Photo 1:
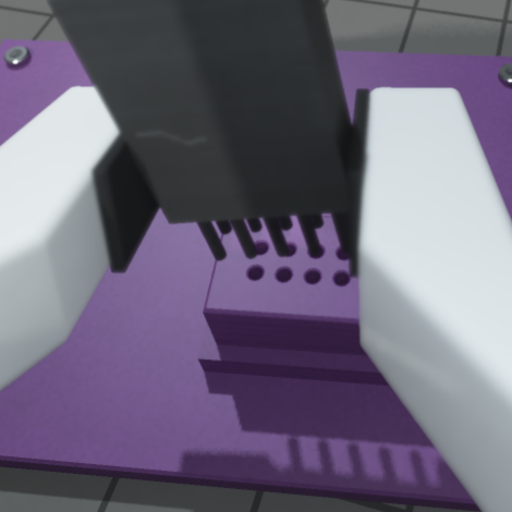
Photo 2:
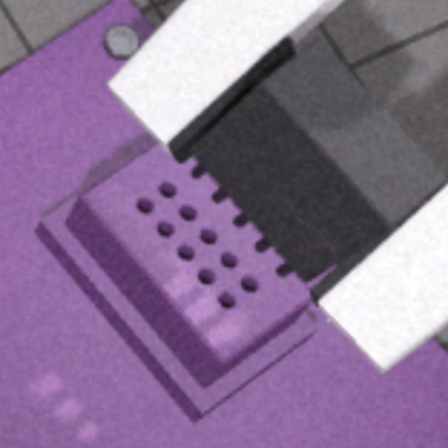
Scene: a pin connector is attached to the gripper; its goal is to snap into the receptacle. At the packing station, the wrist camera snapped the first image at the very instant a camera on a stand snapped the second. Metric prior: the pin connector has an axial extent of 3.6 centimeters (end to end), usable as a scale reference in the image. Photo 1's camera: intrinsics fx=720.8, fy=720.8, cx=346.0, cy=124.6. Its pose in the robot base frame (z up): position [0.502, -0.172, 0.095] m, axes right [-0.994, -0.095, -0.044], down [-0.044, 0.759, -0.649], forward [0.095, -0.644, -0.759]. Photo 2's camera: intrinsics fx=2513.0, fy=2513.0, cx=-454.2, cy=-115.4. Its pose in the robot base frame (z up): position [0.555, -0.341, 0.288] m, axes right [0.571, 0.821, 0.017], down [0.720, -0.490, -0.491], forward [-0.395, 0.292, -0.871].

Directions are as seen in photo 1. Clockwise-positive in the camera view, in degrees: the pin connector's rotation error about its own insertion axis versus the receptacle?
-3°
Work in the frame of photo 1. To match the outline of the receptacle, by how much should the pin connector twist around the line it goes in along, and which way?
Clockwise, 3°.
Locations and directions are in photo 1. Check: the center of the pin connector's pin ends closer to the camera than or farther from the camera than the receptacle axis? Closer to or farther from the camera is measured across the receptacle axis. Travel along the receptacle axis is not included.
closer
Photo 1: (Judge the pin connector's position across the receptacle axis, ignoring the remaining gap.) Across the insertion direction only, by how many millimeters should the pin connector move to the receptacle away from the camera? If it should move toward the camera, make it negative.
+2.1 mm
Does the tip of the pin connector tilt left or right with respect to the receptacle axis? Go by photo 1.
right
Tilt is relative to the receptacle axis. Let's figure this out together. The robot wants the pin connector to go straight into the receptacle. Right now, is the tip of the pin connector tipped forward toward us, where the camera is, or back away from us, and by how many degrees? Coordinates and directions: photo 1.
Forward toward us, 7 degrees.
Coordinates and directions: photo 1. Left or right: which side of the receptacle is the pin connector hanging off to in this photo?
left
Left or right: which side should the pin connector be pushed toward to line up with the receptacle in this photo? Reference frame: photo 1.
right
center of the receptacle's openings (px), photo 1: (314, 263)
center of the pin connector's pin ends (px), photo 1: (285, 238)
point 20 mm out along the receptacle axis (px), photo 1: (299, 163)
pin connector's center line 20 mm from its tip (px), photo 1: (234, 104)
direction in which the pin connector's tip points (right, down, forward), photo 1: [0.17, 0.71, 0.68]
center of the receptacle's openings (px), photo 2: (197, 244)
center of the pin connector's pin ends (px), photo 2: (250, 212)
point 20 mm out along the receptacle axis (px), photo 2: (242, 176)
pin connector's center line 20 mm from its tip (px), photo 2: (305, 169)
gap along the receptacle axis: 10.0 mm
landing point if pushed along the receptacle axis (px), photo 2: (227, 245)
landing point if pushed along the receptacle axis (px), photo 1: (294, 283)
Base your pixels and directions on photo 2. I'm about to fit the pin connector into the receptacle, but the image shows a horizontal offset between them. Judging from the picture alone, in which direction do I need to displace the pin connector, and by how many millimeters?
Left, 3.5 mm.
